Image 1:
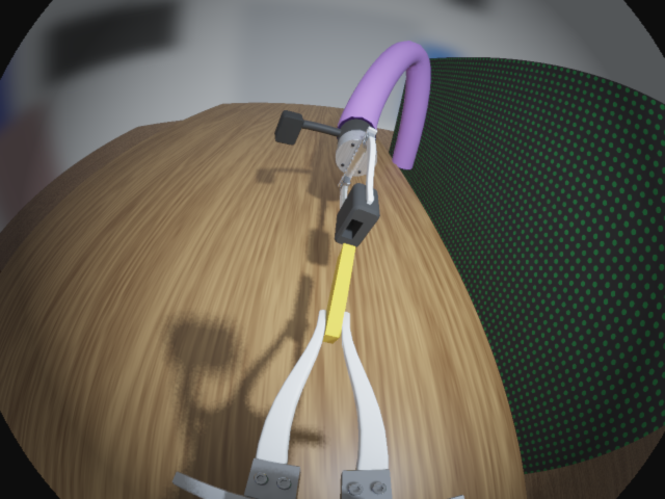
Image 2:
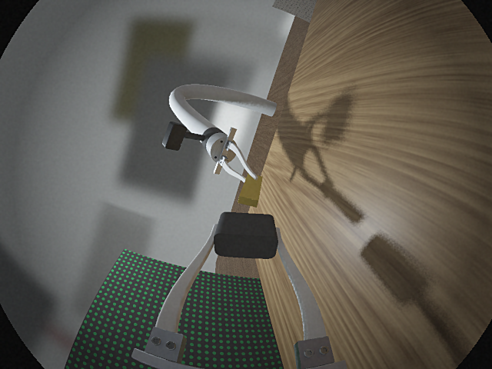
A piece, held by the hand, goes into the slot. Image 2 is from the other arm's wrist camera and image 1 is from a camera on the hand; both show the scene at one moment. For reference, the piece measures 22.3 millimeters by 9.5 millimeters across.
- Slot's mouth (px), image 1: (352, 229)
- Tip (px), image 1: (346, 252)
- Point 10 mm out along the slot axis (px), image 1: (351, 237)
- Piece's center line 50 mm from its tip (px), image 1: (335, 310)
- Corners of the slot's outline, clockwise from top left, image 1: (352, 218), (363, 222), (352, 239), (341, 236)
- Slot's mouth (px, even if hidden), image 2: (248, 220)
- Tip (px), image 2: (248, 201)
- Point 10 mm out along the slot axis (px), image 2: (248, 214)
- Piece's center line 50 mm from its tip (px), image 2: (253, 183)
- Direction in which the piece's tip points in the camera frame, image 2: [-0.13, 0.40, -0.91]
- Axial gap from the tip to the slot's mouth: 29.6 mm
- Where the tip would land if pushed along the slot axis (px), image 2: (247, 215)
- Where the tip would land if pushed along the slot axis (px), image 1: (347, 227)
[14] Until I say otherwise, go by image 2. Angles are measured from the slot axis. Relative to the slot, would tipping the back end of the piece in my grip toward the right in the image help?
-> No
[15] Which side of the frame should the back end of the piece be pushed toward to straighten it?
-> Left
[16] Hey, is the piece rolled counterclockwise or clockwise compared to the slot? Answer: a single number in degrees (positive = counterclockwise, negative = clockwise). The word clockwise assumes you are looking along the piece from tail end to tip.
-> 9.0
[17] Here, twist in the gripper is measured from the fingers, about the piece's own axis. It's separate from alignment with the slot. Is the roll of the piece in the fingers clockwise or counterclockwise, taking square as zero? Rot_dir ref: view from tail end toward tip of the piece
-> Clockwise
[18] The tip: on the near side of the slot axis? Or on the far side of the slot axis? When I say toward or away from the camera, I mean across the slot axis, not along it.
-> Near side
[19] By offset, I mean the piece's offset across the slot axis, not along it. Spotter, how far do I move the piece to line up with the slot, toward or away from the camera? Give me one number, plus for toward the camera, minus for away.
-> -5.0 mm
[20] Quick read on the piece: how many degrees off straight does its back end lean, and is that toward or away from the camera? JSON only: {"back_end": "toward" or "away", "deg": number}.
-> {"back_end": "toward", "deg": 3.9}
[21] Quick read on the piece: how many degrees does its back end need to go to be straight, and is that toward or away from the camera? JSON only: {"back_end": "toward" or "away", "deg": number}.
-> {"back_end": "away", "deg": 3.9}
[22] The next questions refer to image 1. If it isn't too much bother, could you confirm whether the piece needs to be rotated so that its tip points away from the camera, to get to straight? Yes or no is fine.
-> Yes
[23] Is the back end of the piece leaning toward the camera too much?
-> No
